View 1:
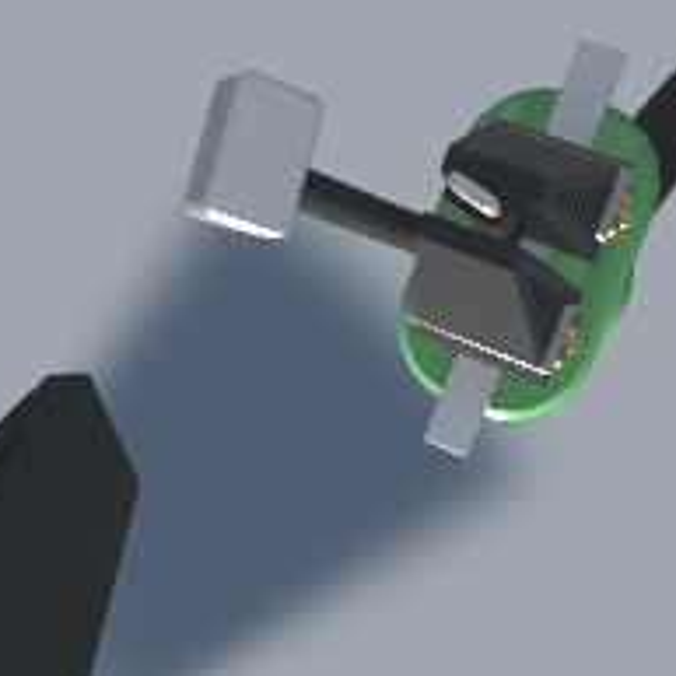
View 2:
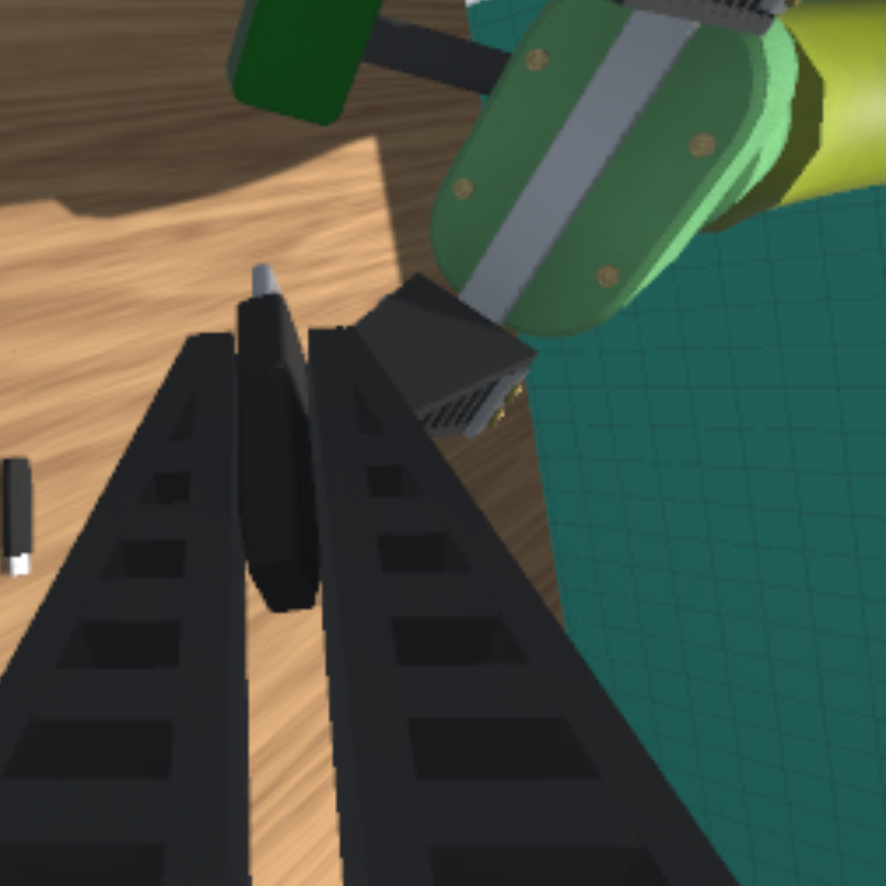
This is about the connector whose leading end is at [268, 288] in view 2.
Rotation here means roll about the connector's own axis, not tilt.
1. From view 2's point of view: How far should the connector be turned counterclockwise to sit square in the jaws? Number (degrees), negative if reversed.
-14
